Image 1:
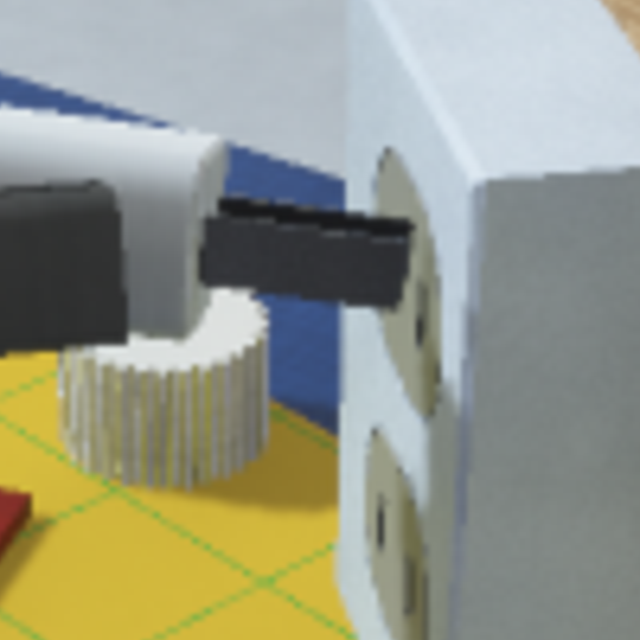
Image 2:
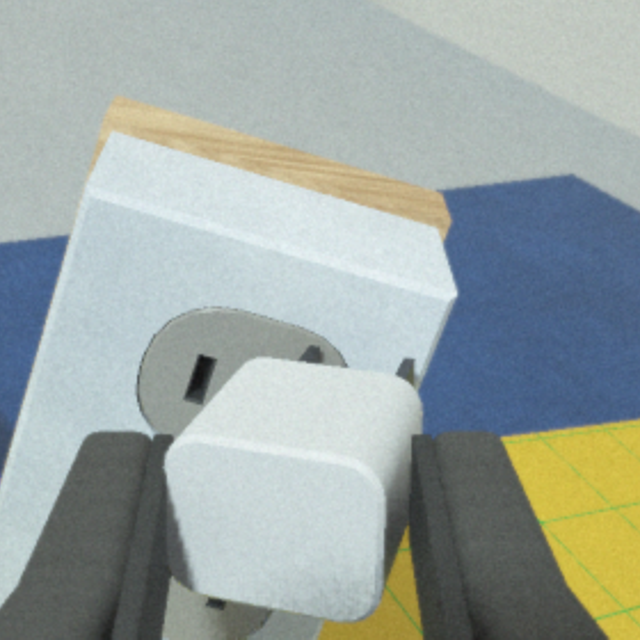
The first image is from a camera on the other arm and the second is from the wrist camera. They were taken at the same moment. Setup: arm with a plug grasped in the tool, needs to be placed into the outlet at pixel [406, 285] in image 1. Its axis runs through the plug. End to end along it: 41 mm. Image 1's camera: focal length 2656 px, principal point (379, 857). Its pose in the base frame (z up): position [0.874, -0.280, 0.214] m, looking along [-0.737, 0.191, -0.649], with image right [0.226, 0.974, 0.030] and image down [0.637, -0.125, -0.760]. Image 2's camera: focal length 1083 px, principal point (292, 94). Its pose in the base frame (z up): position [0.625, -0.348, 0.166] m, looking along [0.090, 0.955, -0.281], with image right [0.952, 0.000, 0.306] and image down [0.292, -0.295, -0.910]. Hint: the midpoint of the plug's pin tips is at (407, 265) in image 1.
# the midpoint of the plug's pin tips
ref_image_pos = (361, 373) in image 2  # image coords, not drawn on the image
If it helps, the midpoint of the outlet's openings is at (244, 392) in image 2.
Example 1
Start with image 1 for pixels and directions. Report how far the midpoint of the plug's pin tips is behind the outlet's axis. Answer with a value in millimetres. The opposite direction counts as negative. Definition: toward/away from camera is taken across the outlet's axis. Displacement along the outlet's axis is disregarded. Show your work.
Image 1: leading end at (407, 265), outlet at (406, 285)
Image 2: leading end at (361, 373), outlet at (244, 392)
Let g be the gap along the axis, d the offset away from image 1's camera, and s the offset downward in image 1
s ≈ -1.9 mm
In image 1 it looks -0.3 mm out along the axis: 0.97 g + 0.22 d = -0.3
In image 2 it looks 15.2 mm across the axis (right is positive): -0.96 d + 0.27 s = 15.2
Solving: g = 3.4 mm, d = -16.4 mm
Answer: -16.4
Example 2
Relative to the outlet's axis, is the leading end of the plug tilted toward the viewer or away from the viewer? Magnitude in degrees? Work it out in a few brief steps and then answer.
If it were straight, the plug would be seen about 77° from end-on
It's seen about 91° from end-on
Its tail end leans 91 - 77 = 14° away from the viewer, so its leading end points toward the viewer
Answer: 14° toward
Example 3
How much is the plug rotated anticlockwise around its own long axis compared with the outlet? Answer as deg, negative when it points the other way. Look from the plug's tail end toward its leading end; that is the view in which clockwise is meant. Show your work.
Across its leading end, its midline runs from (403, 299) to (412, 231)
Matched to the outlet, that would run from (404, 295) to (411, 234)
So it's rolled about 18° anticlockwise
Answer: 18
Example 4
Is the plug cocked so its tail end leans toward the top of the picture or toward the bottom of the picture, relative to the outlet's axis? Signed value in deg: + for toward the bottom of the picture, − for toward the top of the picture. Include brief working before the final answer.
Leading end at (407, 265)
20 mm back along its center line: (195, 236)
If it were straight, that would be at (196, 283)
The difference has a component of 47.4 px toward the top of the picture
At about 11.07 px/mm, that's 47.4 / 11.07 = 4.3 mm
Its tail end leans asin(4.3 / 20) = 12° that way, so its leading end points toward the bottom of the picture
Answer: -12
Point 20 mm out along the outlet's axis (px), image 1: (208, 302)
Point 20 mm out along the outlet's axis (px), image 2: (237, 486)
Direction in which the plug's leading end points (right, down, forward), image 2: [0.28, -0.12, 0.95]
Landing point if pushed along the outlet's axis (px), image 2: (360, 360)
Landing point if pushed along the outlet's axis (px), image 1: (443, 262)
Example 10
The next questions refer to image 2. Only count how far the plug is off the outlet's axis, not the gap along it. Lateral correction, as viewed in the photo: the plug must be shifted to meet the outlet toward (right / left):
Left
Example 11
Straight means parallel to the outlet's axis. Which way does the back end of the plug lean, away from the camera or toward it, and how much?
Toward the camera, 10 degrees.
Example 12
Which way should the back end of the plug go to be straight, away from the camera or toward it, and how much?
Away from the camera, 10 degrees.
